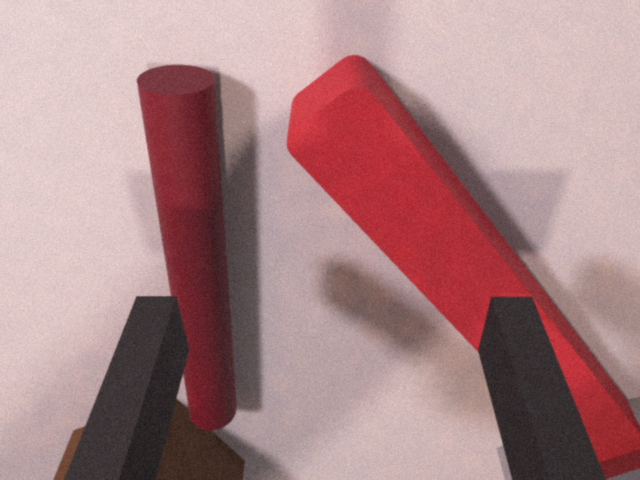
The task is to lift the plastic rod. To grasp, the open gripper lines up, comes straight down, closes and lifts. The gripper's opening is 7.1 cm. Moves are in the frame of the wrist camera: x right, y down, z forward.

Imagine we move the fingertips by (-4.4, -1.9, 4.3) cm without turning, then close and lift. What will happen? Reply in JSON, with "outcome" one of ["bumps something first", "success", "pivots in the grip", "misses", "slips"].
{"outcome": "success"}

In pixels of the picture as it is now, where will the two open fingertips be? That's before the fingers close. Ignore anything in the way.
(79, 241) and (303, 240)

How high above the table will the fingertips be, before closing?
0.9 cm

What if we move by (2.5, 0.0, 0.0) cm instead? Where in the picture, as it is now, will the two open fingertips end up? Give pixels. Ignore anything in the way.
(290, 323) and (592, 324)

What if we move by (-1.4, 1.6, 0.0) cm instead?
(126, 392) and (426, 394)

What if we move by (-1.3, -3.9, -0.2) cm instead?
(124, 158) and (428, 157)

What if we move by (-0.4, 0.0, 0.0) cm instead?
(167, 323) and (467, 324)

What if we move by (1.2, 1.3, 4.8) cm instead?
(258, 339) and (477, 340)

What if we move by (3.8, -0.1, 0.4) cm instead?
(341, 316) and (635, 316)

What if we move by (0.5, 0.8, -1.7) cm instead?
(187, 374) and (533, 375)
